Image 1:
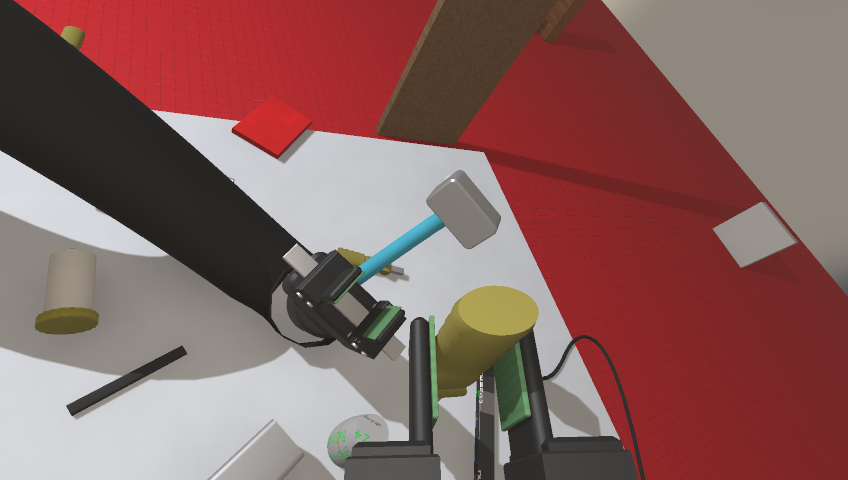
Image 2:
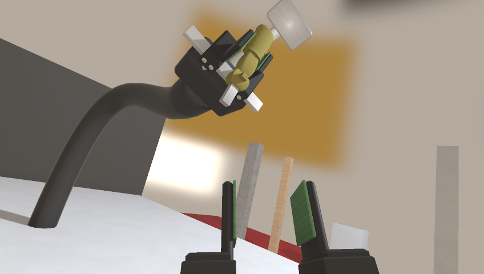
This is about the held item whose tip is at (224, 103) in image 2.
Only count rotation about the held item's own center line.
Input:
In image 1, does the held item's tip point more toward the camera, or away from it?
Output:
Away
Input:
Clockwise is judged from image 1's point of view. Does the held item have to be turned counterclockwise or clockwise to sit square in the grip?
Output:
Clockwise
